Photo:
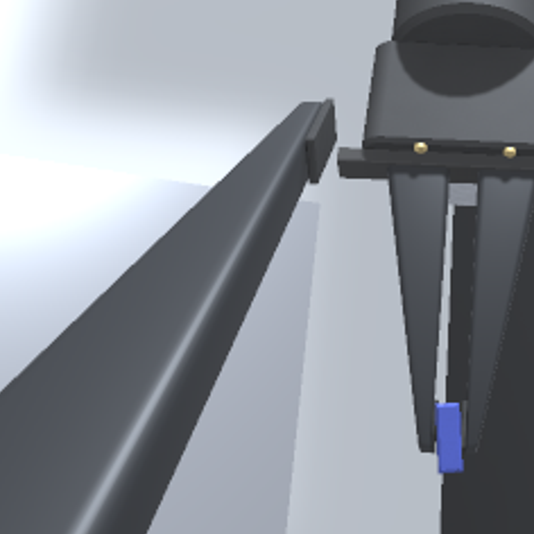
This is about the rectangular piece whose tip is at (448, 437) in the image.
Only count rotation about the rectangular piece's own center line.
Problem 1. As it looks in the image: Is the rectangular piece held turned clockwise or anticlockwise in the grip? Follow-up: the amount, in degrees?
Anticlockwise, 6°
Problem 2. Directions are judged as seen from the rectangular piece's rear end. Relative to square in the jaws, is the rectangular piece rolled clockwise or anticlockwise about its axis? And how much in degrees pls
Clockwise, 6°
